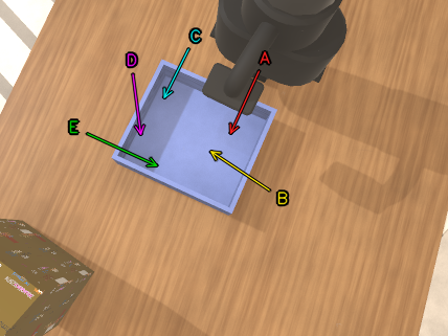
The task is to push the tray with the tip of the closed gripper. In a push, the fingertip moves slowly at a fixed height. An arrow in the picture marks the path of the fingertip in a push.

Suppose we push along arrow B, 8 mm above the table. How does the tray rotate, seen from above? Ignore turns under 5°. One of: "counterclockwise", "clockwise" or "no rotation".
no rotation

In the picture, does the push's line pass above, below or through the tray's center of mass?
Through it

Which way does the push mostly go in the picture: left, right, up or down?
left

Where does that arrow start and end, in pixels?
From (269, 190) to (211, 151)
